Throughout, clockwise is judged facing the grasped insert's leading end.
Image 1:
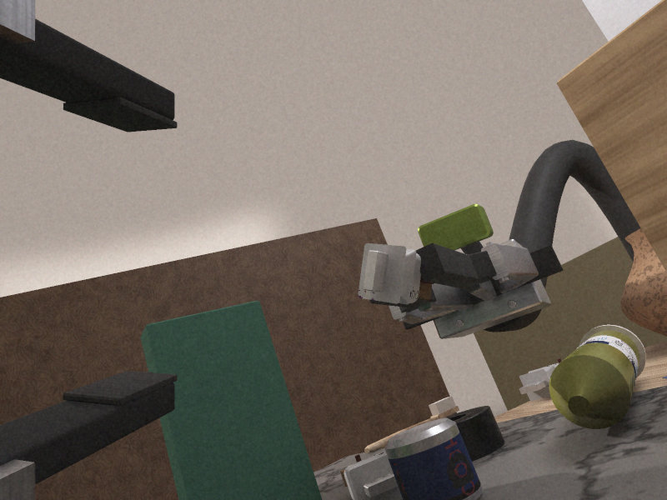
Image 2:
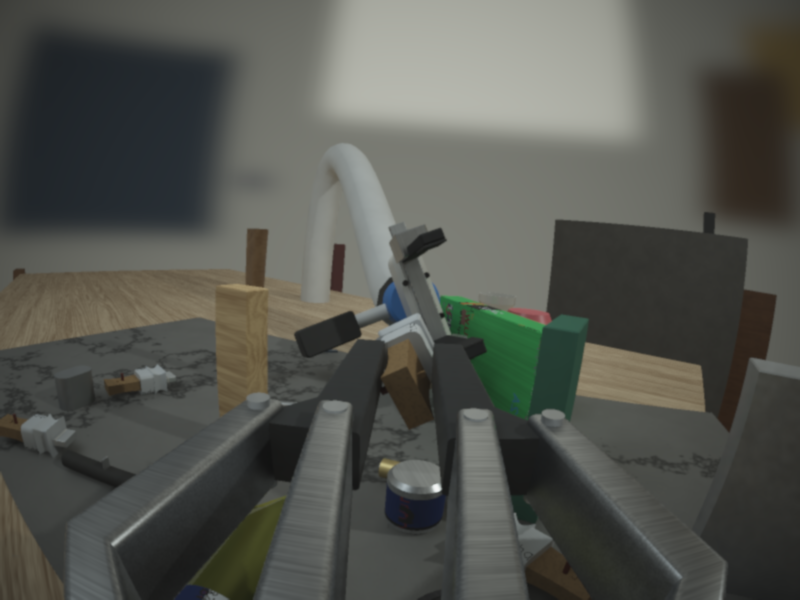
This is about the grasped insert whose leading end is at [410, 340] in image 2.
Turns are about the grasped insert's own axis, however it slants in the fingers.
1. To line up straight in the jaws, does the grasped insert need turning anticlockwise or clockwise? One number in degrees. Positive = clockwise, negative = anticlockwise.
-29
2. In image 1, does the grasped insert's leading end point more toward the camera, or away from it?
toward
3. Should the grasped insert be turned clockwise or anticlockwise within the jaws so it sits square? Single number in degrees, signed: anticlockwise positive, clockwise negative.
29
